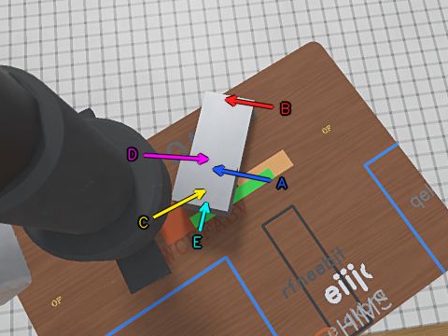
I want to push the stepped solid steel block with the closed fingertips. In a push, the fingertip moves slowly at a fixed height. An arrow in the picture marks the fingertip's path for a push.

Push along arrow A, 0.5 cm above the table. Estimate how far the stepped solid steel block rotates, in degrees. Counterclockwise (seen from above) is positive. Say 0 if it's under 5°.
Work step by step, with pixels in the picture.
The push goes from [269, 180] to [214, 169].
In the picture, it goes mostly left.
The center of mass is at [213, 165].
The push's line passes through the center of mass.
Pushing left, through the center of mass, slides it with almost no turn.
Answer: 0
